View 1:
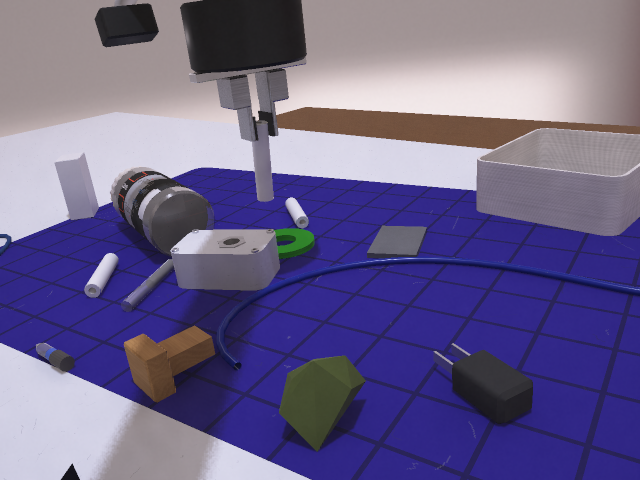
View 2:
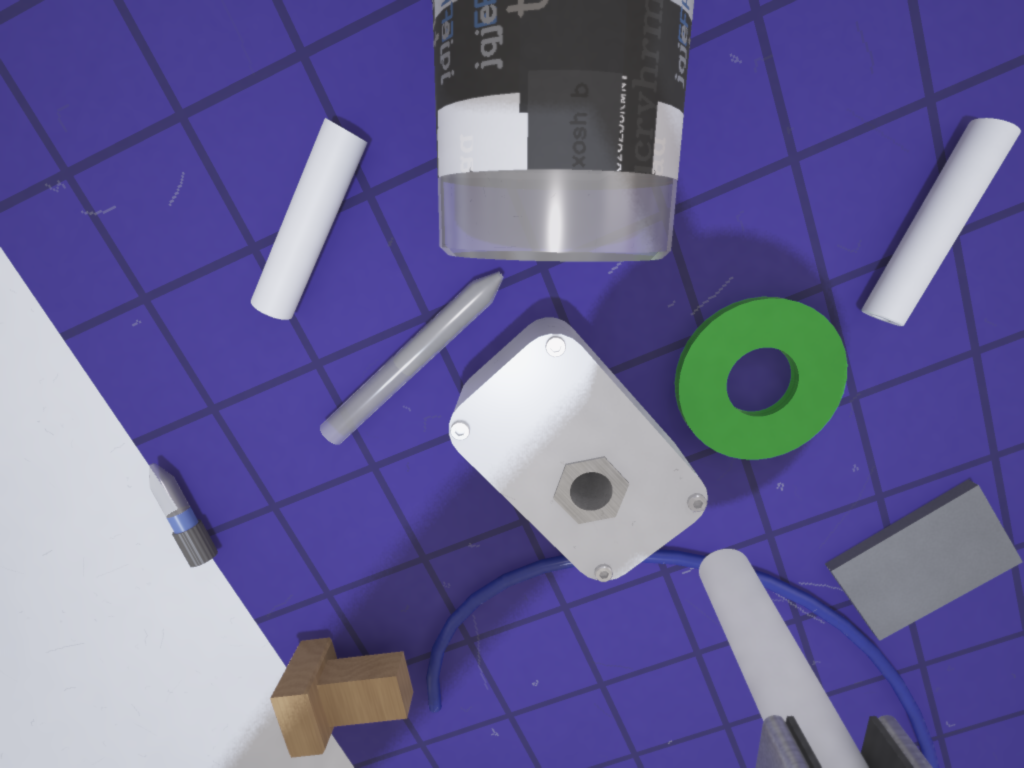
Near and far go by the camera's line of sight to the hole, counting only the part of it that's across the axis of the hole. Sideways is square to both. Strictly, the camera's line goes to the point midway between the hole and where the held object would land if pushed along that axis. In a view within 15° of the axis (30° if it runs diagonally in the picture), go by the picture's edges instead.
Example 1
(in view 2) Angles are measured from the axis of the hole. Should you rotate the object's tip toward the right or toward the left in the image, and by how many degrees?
Toward the left, 2°

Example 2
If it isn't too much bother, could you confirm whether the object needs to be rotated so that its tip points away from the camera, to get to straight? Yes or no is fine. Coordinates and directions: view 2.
Yes

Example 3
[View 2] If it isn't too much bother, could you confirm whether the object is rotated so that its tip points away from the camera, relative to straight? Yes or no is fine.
No

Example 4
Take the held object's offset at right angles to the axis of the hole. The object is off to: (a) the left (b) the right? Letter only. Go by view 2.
b

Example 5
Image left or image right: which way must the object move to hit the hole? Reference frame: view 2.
Image left

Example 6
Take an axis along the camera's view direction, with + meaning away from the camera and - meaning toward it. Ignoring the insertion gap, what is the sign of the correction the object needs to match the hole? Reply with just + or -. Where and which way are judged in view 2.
-

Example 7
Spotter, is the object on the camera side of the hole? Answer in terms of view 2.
No

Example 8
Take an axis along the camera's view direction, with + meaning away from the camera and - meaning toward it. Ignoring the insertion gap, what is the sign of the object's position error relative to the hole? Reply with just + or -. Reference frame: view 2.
+
